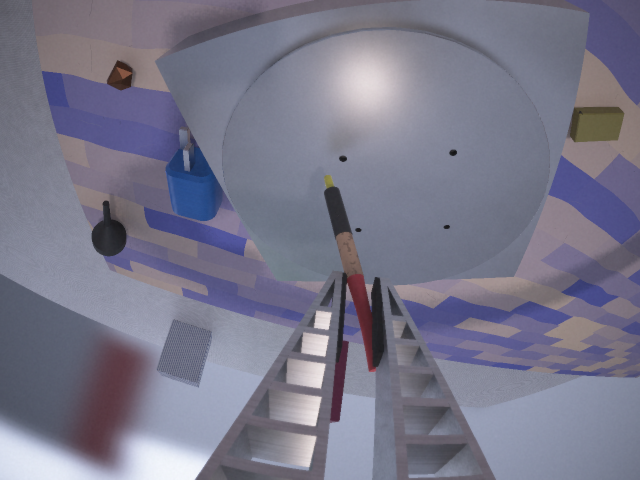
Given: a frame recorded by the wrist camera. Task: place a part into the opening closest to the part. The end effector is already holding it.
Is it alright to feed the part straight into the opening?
No. Swing the part's rear end 18.8 degrees to the left and 3.2 degrees toward the viewer, pivoting on its tip. Move the part 5.7 mm to the right and 3.4 mm toward the viewer. Then guide it straight in.
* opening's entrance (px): (343, 158)
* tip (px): (327, 177)
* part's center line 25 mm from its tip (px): (339, 220)
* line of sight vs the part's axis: 47.4 degrees
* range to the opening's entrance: 15.6 cm
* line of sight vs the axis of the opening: 38.0 degrees
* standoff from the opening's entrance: 11.4 mm
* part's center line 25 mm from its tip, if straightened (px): (320, 217)
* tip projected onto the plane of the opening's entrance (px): (330, 162)
